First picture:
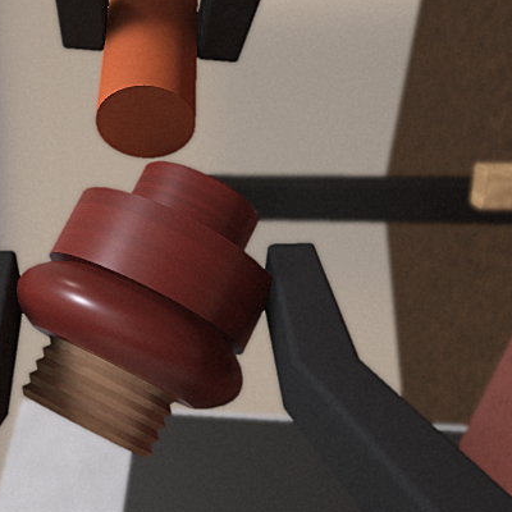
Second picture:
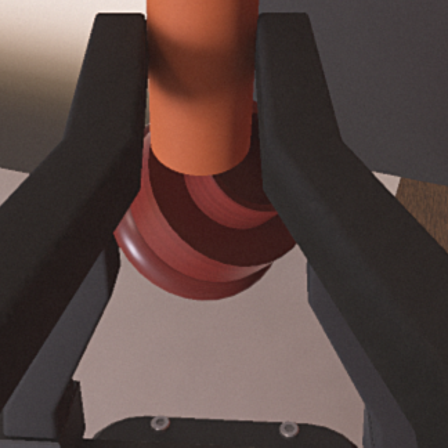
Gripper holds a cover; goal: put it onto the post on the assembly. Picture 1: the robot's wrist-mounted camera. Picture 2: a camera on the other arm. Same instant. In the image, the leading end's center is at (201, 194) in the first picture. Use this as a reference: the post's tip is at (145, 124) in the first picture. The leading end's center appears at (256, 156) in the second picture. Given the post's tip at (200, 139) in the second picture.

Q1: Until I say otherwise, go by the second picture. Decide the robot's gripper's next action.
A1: Swing the cover's back end 24 degrees to the right and 22 degrees nearer to the camera, pivoting on its leading end. Shift the cover 10.2 mm to the left and 6.5 mm nearer to the camera. Then slide it straight on.
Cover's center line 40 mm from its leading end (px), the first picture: (93, 405)
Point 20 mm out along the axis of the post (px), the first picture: (139, 216)
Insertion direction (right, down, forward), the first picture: [0.05, -0.84, 0.53]
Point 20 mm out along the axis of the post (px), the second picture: (199, 218)
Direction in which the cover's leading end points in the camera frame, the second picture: [0.39, -0.47, -0.79]
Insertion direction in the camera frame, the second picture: [0.01, -0.81, -0.59]
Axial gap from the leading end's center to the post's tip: 9.6 mm
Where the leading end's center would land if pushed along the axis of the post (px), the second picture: (259, 118)
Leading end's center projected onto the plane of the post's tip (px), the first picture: (202, 153)
